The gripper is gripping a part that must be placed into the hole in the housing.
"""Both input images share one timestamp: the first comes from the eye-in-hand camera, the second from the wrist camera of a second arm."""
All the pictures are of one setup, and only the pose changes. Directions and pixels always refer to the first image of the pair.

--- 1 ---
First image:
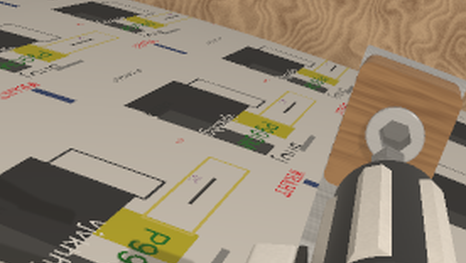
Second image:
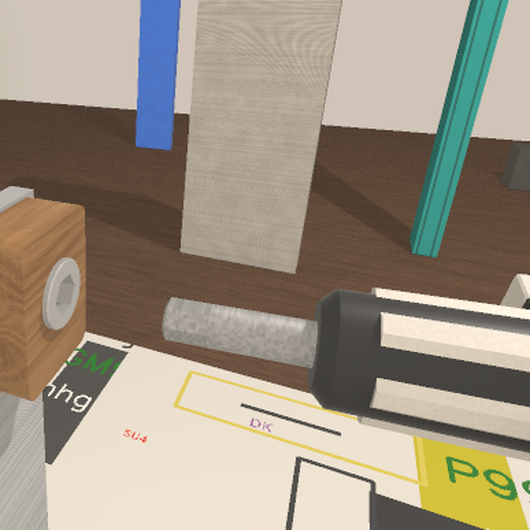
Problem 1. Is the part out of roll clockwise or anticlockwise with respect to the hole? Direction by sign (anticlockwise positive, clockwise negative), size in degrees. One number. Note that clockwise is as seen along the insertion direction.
-5.6
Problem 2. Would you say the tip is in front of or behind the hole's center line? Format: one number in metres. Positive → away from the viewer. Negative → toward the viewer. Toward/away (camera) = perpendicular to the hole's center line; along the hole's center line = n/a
0.0000
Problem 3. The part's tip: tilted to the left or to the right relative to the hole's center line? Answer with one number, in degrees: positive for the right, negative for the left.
-3.7
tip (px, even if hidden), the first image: (388, 162)
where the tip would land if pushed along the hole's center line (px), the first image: (394, 136)

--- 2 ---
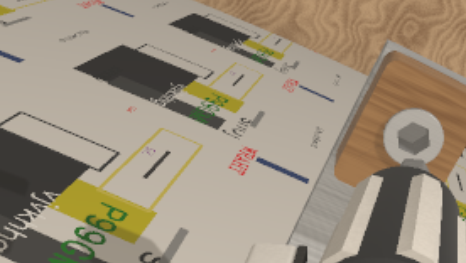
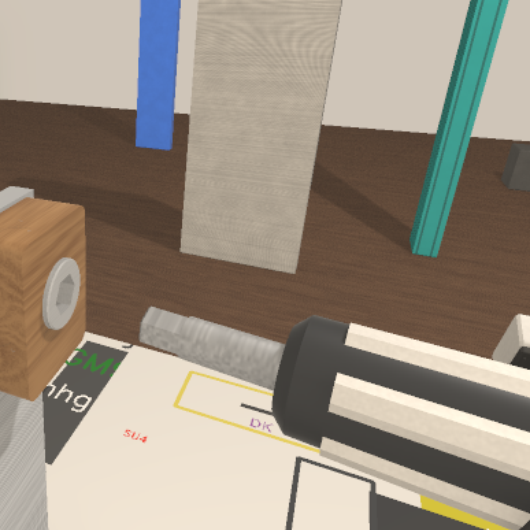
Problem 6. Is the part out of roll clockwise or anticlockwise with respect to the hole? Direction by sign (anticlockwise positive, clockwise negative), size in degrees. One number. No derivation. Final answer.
+22.8
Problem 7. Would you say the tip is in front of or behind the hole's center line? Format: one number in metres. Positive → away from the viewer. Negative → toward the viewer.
+0.0025
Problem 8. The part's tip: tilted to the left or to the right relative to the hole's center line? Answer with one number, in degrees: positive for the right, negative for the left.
+6.3
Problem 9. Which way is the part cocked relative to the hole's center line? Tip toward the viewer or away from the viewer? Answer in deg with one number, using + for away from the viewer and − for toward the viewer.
+5.2
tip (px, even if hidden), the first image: (413, 173)
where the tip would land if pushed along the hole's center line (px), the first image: (408, 147)

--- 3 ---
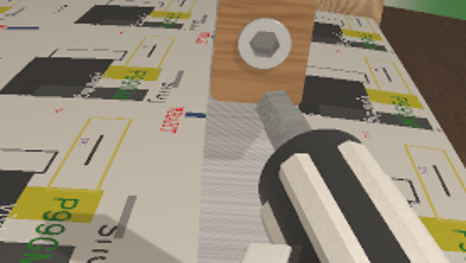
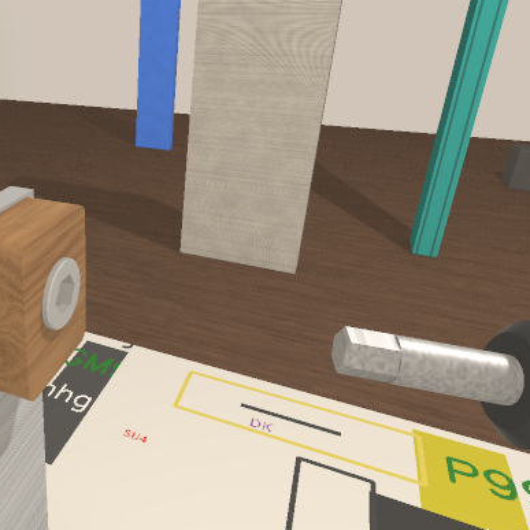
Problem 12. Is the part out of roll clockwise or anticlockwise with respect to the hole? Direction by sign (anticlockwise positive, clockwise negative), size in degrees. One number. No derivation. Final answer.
+6.9
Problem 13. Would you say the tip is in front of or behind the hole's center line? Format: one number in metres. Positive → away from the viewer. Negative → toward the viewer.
-0.0010
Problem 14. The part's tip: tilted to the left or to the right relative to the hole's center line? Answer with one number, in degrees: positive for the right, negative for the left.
-11.9
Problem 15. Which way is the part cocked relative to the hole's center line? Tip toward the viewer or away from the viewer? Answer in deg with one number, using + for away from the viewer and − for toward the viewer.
-8.3
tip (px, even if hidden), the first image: (273, 105)
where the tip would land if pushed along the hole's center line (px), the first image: (267, 41)

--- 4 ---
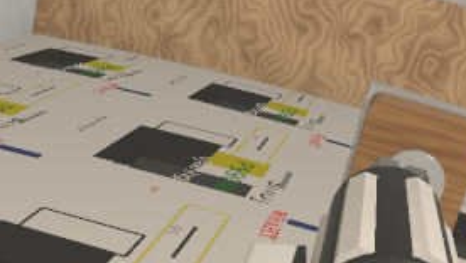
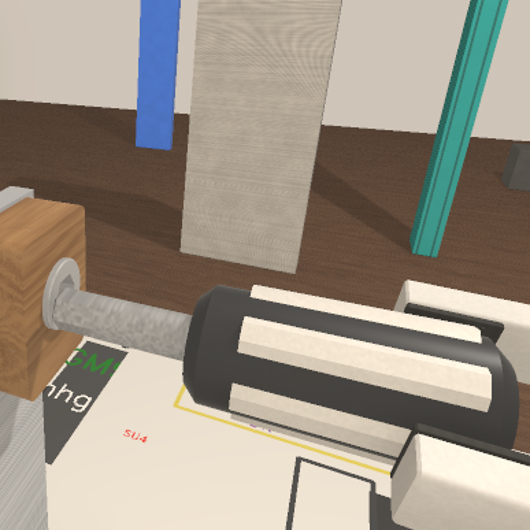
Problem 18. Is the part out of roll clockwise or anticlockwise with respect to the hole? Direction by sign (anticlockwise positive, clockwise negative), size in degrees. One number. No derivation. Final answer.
+3.1
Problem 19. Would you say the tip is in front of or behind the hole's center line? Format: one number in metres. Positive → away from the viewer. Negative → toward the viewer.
-0.0043
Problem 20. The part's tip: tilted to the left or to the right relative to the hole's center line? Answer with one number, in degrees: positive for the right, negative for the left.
0.0
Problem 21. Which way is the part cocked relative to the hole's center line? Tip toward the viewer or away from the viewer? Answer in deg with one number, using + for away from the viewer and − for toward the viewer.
0.0
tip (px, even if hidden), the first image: (385, 172)
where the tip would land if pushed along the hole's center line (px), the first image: (385, 169)

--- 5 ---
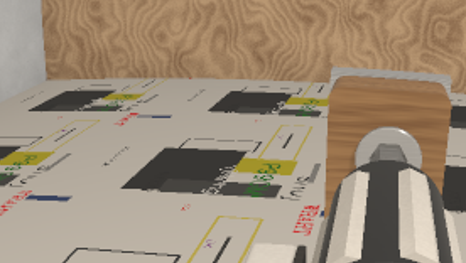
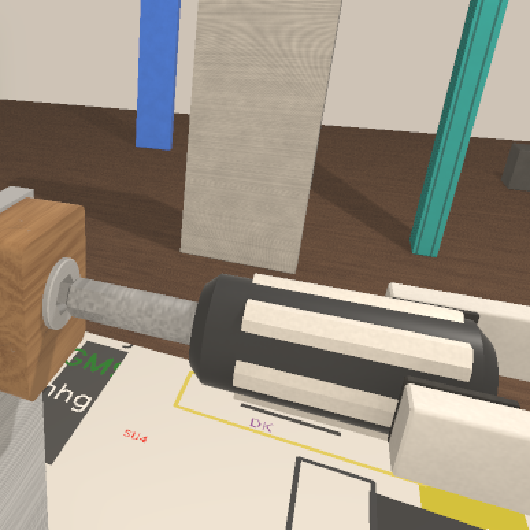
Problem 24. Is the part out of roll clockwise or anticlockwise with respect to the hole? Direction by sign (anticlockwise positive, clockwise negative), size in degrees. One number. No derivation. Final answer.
0.0
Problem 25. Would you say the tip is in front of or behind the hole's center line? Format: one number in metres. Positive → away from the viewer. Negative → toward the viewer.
0.0000
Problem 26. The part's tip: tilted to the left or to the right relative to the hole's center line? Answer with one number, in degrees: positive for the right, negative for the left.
0.0
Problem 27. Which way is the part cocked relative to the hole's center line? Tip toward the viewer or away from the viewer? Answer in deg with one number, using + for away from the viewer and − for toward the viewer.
0.0
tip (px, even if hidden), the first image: (388, 162)
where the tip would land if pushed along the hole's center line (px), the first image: (388, 160)
